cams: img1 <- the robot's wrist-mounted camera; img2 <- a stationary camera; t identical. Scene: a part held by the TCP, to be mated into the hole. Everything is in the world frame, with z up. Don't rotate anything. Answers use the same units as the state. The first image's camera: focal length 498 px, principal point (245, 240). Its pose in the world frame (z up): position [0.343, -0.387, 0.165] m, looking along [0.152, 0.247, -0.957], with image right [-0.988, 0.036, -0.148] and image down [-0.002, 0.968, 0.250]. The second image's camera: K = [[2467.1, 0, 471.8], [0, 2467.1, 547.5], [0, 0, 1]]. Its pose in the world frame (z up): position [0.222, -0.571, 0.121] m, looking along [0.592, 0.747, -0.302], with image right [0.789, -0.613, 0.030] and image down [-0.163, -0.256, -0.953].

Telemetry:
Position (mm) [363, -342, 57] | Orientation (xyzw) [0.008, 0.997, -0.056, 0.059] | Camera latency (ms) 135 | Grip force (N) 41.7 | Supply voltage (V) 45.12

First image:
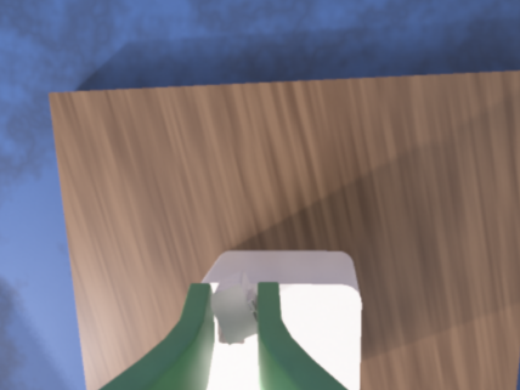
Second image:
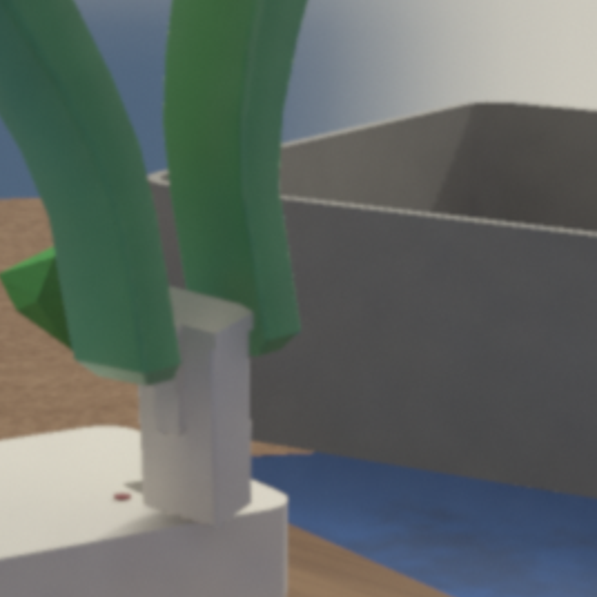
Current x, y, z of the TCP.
[363, -342, 57]

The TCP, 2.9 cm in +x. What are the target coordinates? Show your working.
Now at [363, -342, 57]
Move by [29, 0, 0]
x: 363 + 29 = 392
y: -342 + 0 = -342
z: 57 + 0 = 57
=> [392, -342, 57]
